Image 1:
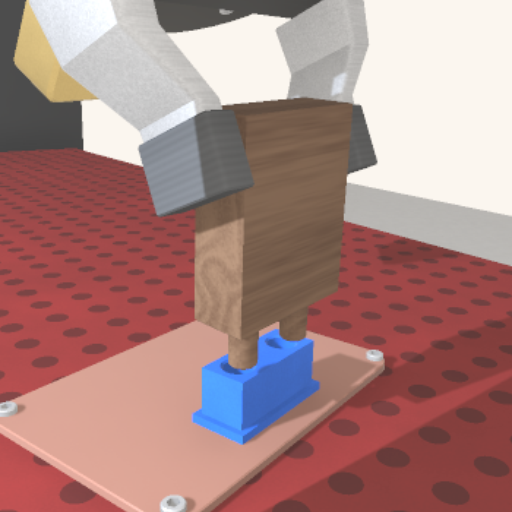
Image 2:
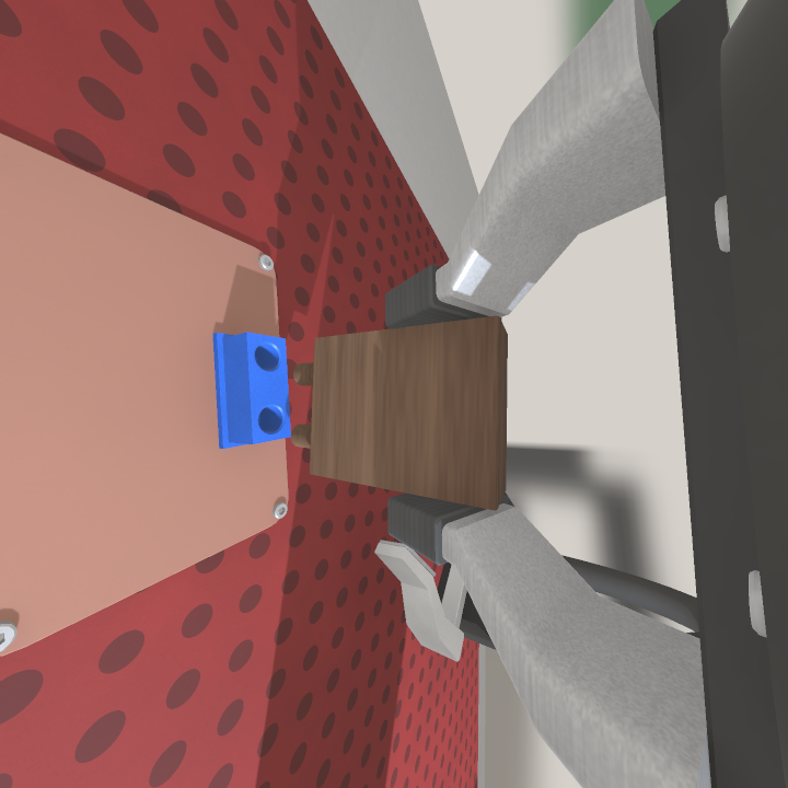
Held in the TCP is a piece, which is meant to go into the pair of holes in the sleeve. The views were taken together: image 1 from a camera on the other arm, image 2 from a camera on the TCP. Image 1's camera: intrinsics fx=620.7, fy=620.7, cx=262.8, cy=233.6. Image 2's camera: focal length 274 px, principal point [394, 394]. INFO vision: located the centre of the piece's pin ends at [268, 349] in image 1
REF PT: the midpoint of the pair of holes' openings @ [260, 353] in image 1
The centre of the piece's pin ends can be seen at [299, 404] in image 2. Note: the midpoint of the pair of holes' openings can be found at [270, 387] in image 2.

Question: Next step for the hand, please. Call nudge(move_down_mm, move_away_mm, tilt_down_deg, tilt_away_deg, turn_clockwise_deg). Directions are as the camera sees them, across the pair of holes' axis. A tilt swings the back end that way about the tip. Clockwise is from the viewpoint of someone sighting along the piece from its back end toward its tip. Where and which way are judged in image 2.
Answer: nudge(-6.9, -7.6, -3, -3, -4)
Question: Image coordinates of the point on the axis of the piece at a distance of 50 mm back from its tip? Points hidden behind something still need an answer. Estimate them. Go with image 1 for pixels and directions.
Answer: [275, 185]
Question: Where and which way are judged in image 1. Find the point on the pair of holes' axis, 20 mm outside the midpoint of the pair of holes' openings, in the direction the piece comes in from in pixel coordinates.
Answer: [262, 293]
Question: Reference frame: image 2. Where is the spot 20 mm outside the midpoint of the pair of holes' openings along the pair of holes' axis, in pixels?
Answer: [308, 384]
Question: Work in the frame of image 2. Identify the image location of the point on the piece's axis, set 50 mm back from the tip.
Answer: [424, 408]
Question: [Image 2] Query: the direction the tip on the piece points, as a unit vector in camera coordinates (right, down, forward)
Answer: [-0.88, -0.01, 0.48]
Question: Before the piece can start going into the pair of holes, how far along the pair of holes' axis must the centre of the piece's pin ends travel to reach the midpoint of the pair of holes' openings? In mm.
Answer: 6 mm
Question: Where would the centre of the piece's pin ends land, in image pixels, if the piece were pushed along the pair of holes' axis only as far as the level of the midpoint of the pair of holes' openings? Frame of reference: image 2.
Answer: [289, 405]
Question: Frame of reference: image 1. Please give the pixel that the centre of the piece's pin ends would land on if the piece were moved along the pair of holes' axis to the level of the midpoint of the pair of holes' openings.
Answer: [268, 367]
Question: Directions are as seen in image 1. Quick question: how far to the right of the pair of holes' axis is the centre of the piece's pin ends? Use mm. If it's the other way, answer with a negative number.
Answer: +2
